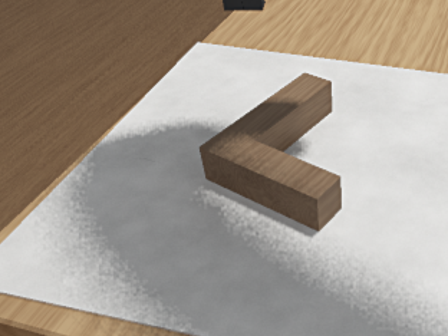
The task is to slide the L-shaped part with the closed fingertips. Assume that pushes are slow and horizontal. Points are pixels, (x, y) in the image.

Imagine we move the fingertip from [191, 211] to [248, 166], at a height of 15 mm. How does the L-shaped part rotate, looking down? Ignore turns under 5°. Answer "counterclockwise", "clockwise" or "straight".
straight
